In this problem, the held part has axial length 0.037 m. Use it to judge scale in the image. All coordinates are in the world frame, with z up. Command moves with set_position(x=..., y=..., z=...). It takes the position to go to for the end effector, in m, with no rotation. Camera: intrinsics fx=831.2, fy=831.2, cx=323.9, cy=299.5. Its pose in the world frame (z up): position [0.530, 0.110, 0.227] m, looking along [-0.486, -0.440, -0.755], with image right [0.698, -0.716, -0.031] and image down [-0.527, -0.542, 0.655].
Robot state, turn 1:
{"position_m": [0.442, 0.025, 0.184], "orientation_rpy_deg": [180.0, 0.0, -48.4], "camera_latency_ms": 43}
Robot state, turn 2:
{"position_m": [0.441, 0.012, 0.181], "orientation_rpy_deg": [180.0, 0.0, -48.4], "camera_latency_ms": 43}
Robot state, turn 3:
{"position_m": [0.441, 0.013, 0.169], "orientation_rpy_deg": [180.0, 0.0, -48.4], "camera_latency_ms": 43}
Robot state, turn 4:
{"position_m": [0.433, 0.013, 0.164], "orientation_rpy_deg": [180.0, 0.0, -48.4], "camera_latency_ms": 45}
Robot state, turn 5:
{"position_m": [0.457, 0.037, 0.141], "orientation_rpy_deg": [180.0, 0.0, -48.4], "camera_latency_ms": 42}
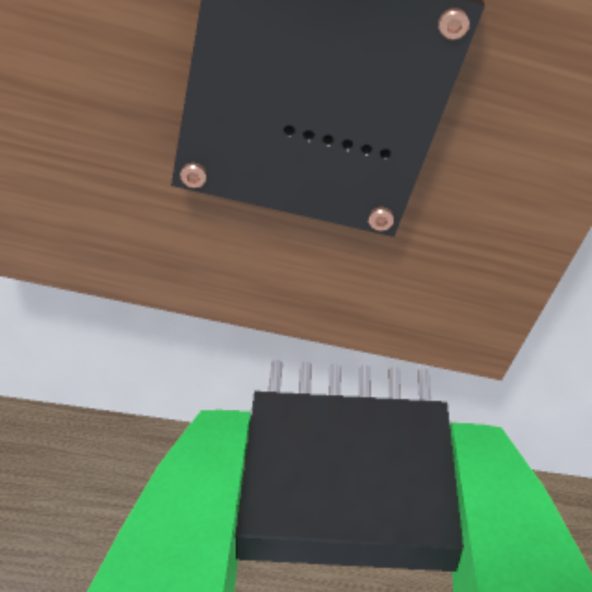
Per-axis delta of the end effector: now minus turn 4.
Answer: [0.024, 0.024, -0.023]

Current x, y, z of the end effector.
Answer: [0.457, 0.037, 0.141]

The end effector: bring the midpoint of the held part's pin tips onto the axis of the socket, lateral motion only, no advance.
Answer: set_position(x=0.451, y=0.036, z=0.141)
